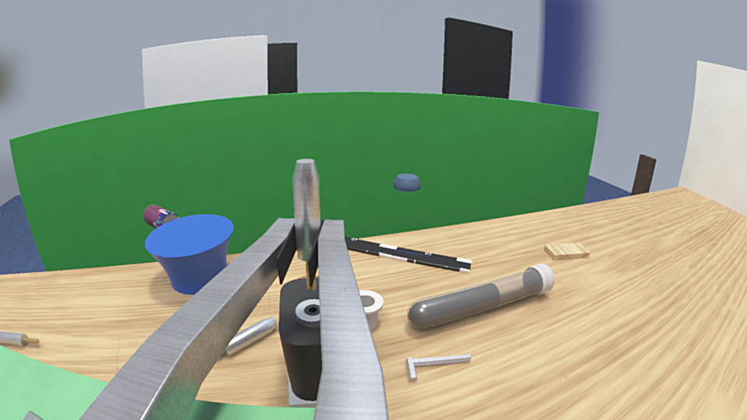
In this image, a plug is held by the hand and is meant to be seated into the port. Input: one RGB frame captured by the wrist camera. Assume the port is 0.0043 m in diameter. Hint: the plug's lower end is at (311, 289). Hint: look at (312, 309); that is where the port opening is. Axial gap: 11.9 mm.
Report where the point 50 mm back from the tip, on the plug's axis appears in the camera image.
(306, 183)
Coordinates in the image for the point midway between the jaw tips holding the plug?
(311, 230)
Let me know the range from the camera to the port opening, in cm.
16.0 cm
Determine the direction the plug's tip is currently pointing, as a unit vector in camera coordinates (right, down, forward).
[-0.04, 0.92, 0.39]
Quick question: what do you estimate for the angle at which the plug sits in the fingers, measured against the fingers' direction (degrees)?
90.7°
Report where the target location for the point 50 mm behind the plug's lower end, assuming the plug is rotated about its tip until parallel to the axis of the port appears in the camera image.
(304, 183)
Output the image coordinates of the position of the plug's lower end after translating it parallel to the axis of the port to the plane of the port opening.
(313, 308)
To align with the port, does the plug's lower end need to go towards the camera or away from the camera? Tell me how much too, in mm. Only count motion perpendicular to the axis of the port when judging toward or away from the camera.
towards, 0.6 mm
